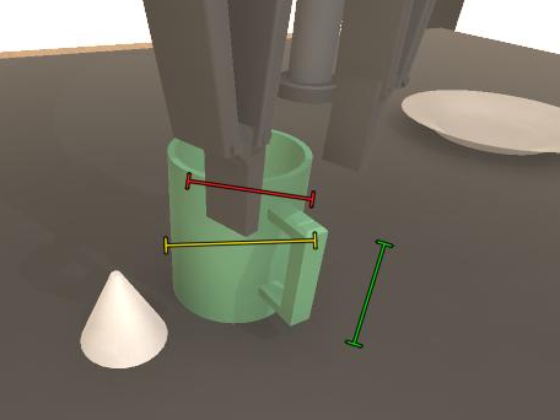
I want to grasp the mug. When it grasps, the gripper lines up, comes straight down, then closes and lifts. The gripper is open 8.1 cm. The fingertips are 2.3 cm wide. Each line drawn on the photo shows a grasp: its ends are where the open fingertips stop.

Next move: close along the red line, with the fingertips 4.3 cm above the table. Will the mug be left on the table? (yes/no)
yes
